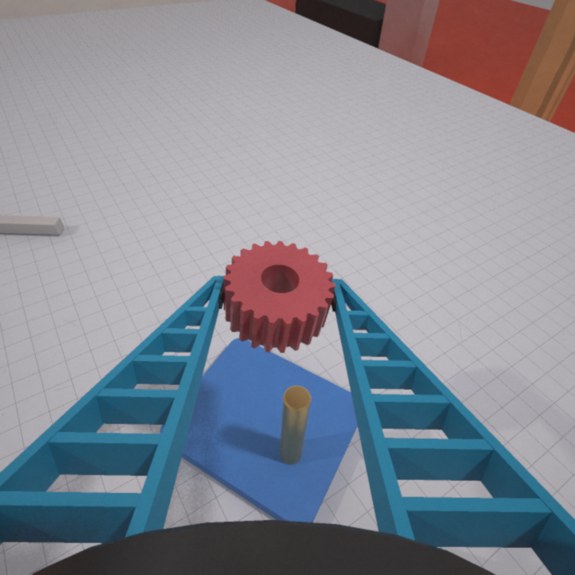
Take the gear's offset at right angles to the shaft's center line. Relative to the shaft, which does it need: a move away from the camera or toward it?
toward

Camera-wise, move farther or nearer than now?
Nearer

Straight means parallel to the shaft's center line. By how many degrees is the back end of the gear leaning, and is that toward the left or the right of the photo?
5°, toward the right.

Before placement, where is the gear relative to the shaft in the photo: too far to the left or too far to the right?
It's too far to the left.

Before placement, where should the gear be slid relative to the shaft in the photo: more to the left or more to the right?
It should be slid more to the right.

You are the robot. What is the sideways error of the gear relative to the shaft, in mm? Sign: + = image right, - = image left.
-10.6 mm
